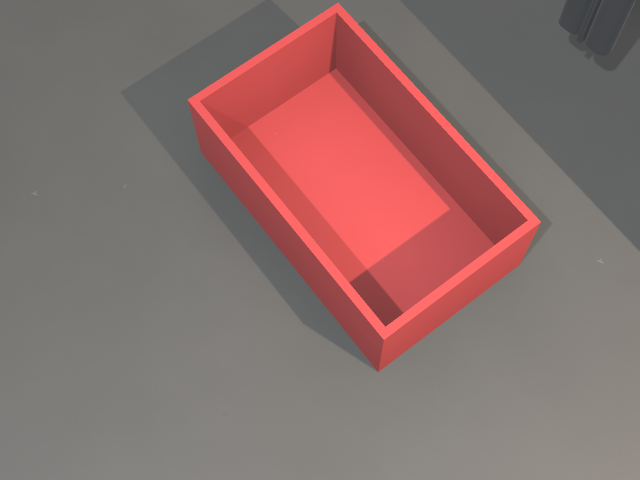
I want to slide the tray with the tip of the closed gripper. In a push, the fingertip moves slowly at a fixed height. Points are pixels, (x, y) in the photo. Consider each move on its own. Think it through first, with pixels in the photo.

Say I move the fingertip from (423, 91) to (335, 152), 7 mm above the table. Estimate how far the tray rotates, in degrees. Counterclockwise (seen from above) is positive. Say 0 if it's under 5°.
Center of mass: (357, 190)
Looking along the push, its line passes 27 mm right of the center of mass.
Pushing on the right turns it counterclockwise.
Answer: 19

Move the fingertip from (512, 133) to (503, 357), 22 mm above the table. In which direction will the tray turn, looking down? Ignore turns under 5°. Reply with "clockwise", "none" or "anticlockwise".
Center of mass: (357, 190)
Looking along the push, its line passes 71 mm left of the center of mass.
Pushing on the left turns it clockwise.
Answer: clockwise

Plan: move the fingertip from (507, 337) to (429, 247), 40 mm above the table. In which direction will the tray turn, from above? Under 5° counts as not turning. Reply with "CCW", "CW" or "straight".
Center of mass: (357, 190)
Looking along the push, its line passes 1 mm right of the center of mass.
That leaves almost no lever to turn it.
Answer: straight

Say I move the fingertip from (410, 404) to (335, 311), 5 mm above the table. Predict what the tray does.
Center of mass: (357, 190)
Looking along the push, its line passes 42 mm left of the center of mass.
Pushing on the left turns it clockwise.
Answer: It slides, and turns clockwise by about 20° (seen from above).

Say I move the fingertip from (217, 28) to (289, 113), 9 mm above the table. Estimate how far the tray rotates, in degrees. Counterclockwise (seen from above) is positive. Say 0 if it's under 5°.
Center of mass: (357, 190)
Looking along the push, its line passes 3 mm left of the center of mass.
That leaves almost no lever to turn it.
Answer: 0

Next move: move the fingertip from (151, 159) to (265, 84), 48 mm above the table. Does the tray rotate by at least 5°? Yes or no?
Center of mass: (357, 190)
Looking along the push, its line passes 58 mm left of the center of mass.
Pushing on the left turns it clockwise.
Answer: Yes

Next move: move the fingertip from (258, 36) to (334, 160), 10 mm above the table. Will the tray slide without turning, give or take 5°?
Center of mass: (357, 190)
The line of the push goes through the center of mass.
That leaves almost no lever to turn it.
Answer: Yes
